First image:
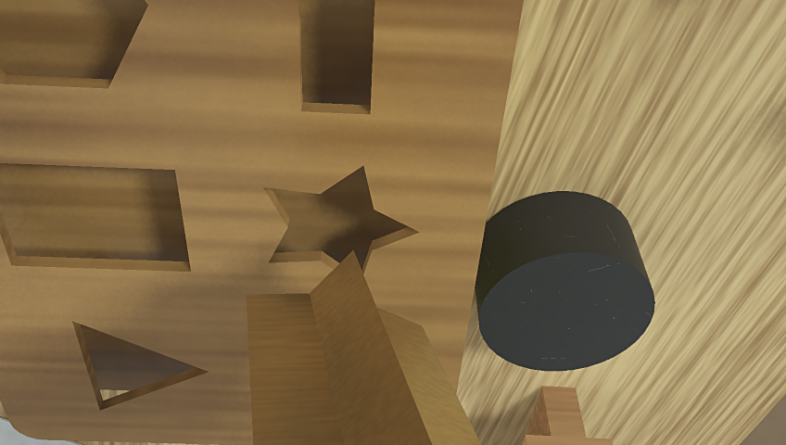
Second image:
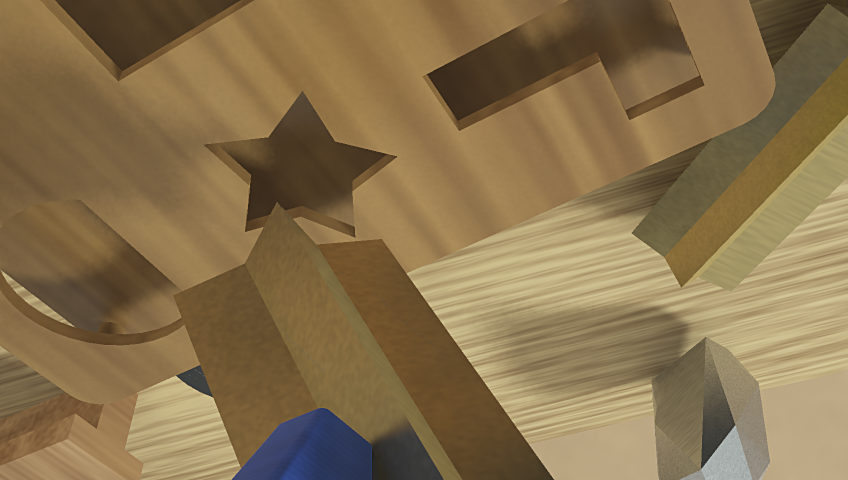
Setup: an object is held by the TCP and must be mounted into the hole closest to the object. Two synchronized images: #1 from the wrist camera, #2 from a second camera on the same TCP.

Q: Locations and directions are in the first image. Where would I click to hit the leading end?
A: (329, 336)

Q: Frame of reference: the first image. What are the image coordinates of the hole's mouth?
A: (334, 229)

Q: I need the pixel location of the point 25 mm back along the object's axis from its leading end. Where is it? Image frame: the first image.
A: (351, 424)

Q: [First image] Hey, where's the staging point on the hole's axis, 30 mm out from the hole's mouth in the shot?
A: (325, 359)

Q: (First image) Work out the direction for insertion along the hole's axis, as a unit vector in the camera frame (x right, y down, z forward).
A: [0.00, -0.66, 0.75]

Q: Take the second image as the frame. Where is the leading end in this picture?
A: (284, 292)

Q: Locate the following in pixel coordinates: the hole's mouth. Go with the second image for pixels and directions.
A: (301, 175)

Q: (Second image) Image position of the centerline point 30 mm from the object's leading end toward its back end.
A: (374, 458)

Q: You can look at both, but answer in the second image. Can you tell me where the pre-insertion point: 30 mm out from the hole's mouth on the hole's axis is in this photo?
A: (286, 318)

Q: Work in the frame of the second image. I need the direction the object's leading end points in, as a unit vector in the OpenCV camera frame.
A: [-0.44, -0.57, 0.69]

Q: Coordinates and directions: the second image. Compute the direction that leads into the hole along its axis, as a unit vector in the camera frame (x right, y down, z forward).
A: [-0.04, -0.67, 0.74]

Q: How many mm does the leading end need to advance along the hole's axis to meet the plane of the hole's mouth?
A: 24.5 mm

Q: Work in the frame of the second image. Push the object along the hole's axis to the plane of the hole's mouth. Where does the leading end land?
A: (296, 179)

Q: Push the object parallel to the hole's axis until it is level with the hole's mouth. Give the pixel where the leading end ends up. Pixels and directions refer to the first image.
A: (336, 233)

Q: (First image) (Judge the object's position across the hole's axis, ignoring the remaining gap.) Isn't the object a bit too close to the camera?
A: No

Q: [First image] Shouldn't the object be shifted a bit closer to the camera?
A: Yes

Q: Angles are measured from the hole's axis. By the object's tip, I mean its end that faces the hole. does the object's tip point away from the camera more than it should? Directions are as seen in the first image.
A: yes

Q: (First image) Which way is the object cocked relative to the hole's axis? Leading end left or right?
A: left

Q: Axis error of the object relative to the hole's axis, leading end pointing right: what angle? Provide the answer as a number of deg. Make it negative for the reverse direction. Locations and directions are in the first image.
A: -8

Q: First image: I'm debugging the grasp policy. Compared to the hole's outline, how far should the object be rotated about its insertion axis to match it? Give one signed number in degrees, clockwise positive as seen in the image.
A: 3°

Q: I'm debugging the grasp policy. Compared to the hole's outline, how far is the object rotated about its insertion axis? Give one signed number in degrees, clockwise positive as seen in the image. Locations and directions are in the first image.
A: -3°

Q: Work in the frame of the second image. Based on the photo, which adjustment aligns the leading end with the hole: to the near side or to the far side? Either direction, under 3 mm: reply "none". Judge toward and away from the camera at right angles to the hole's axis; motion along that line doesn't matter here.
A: none
